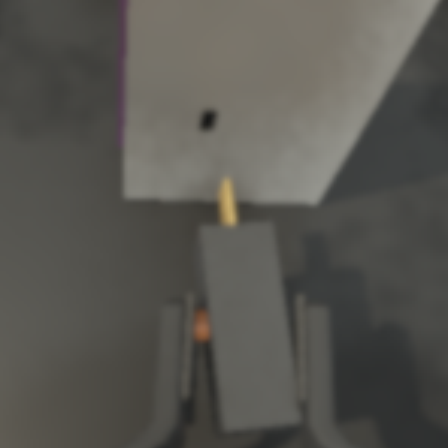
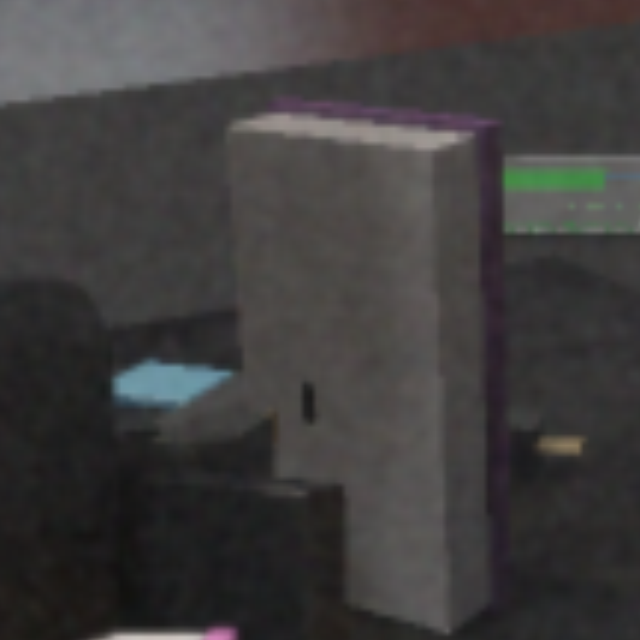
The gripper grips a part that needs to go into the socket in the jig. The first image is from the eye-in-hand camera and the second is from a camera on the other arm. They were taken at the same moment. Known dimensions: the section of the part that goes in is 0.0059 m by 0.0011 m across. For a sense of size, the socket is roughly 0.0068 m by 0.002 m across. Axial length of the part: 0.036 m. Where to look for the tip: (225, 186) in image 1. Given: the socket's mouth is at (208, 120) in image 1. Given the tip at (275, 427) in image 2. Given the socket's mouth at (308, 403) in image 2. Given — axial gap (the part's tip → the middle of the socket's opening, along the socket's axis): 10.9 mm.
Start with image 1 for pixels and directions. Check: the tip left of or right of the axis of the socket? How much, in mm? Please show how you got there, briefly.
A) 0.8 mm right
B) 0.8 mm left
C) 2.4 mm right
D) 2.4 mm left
Tip at (225, 186), socket at (208, 120)
Gap along the axis ≈ 10.9 mm
Pushed straight in, it lands at (224, 121)
Its miss has a component of 15.8 px right
Scale that way ≈ 6.53 px/mm
Offset = 15.8 / 6.53 = 2.4 mm
Final answer: C
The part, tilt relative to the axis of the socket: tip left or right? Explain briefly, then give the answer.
Tip at (225, 186)
30 mm back along its center line: (251, 388)
If it were straight, that would be at (229, 389)
The difference has a component of 22.1 px right
At about 7.46 px/mm, that's 22.1 / 7.46 = 3.0 mm
Its tail end leans asin(3.0 / 30) = 6° that way, so its tip points left
Final answer: left
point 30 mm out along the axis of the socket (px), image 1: (210, 311)
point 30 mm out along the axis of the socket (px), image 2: (174, 467)
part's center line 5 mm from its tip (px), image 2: (256, 439)
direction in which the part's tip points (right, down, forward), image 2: [0.43, -0.30, 0.85]
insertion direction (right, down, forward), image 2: [0.52, -0.29, 0.80]
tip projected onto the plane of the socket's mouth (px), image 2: (321, 405)
